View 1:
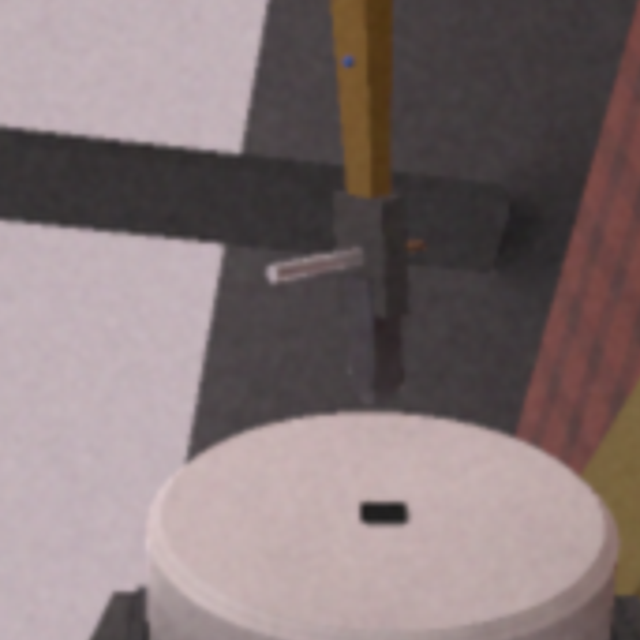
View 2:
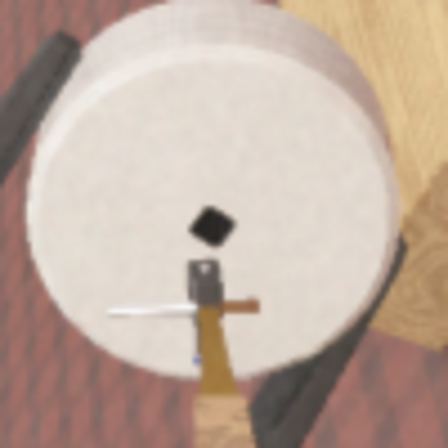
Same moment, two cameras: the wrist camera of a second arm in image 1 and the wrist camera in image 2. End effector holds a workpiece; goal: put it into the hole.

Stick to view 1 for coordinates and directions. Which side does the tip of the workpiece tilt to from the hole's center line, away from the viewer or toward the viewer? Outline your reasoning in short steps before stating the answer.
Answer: If it were straight, the workpiece would be seen about 64° from end-on
It's seen about 73° from end-on
Its tail end leans 73 - 64 = 9° away from the viewer, so its tip points toward the viewer
Answer: Toward
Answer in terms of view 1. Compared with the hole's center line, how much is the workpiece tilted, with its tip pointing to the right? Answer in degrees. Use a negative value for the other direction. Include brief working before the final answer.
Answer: Tip at [377, 401]
30 mm back along its center line: [363, 42]
If it were straight, that would be at [389, 53]
The difference has a component of 27.3 px to the left
At about 12.72 px/mm, that's 27.3 / 12.72 = 2.1 mm
Its tail end leans asin(2.1 / 30) = 4° that way, so its tip points to the right
Answer: +4
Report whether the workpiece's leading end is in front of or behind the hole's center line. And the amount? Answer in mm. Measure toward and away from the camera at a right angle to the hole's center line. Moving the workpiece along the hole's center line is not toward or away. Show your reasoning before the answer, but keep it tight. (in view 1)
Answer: View 1: tip at [377, 401], hole at [384, 512]
View 2: tip at [202, 270], hole at [212, 227]
Let g be the gap along the axis, d the offset away from view 1's camera, and s the offset to the right in view 1
s ≈ -0.9 mm
In view 1 it looks 9.4 mm out along the axis: 0.87 g + 0.49 d = 9.4
In view 2 it looks 4.6 mm out along the axis: 0.43 g - 0.72 d + 0.54 s = 4.6
Solving: g = 11.1 mm, d = -0.5 mm
Answer: In front, 0.5 mm
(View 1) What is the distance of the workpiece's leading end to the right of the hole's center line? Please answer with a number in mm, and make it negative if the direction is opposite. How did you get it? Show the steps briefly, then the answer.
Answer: Tip at [377, 401], hole at [384, 512]
Gap along the axis ≈ 11.0 mm
Pushed straight in, it lands at [373, 515]
Its miss has a component of 10.7 px to the left
Scale that way ≈ 11.48 px/mm
Offset = 10.7 / 11.48 = 0.9 mm
Answer: -0.9
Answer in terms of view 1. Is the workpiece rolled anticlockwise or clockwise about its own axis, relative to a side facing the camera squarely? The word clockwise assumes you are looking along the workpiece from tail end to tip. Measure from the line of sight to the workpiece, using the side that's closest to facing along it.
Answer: Anticlockwise
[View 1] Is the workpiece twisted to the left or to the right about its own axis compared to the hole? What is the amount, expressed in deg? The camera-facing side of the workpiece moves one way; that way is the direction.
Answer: Can't tell exactly from this view: probably between 6° right and 41° right. I'd look again from closer, or from another side.
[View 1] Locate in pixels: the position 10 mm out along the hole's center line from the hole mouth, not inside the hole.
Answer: [387, 410]
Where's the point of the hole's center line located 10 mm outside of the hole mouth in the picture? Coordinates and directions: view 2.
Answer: [212, 267]
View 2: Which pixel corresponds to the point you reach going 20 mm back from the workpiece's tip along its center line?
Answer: [209, 330]
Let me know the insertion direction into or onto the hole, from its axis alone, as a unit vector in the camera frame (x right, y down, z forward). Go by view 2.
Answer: [0.02, -0.45, 0.89]
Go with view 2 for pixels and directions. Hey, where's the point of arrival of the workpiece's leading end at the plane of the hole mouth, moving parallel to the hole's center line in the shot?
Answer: [203, 225]
